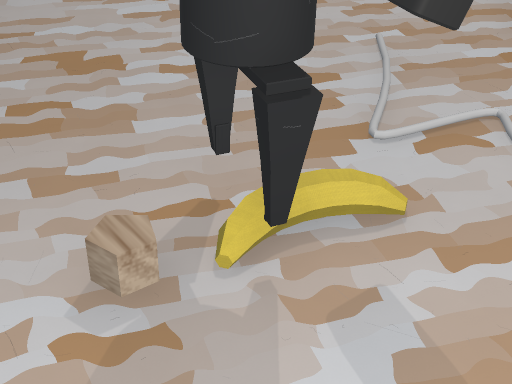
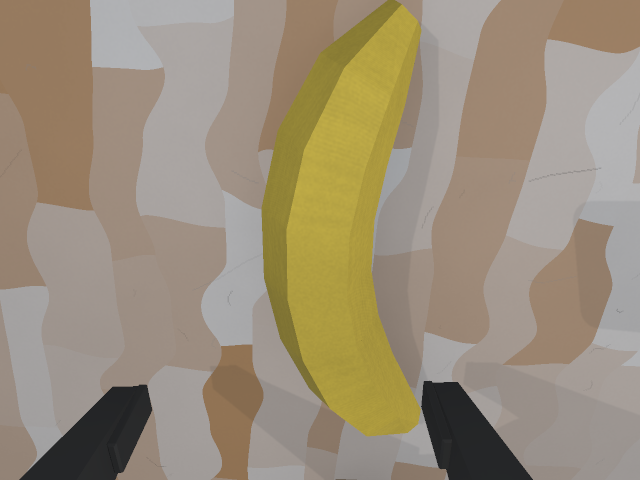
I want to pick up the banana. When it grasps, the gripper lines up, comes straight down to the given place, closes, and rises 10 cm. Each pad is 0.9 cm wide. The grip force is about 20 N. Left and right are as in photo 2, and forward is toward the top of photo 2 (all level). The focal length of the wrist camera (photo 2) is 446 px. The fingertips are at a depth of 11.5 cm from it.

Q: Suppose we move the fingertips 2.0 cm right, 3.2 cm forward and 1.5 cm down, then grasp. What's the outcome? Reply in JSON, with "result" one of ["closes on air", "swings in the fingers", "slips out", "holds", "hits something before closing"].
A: {"result": "holds"}

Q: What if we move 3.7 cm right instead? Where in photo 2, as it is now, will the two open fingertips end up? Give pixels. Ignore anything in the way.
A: (294, 396) and (566, 393)
